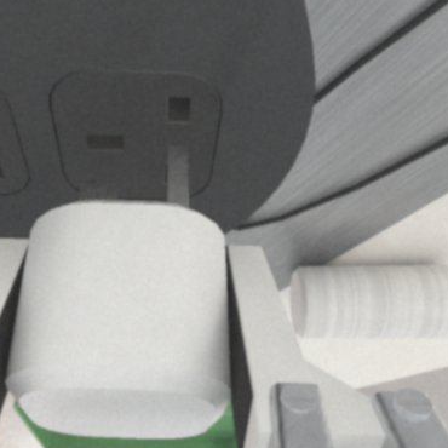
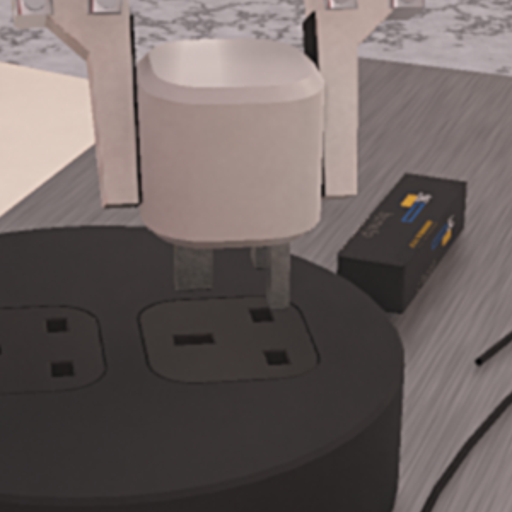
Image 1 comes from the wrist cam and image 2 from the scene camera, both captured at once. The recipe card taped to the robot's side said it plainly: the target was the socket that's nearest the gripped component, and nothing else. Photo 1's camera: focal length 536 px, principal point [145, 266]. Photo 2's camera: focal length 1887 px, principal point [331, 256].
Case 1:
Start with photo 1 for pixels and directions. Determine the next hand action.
It's lined up and straight, so push it straight in.
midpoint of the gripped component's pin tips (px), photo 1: [133, 186]
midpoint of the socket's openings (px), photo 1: [136, 144]
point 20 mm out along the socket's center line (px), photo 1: [132, 213]
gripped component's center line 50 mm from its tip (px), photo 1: [119, 406]
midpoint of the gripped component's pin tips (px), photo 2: [227, 286]
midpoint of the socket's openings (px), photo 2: [226, 337]
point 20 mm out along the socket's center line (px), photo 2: [227, 255]
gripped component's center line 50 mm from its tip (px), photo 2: [229, 70]
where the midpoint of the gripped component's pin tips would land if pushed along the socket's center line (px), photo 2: [226, 337]
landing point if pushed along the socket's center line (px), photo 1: [135, 144]
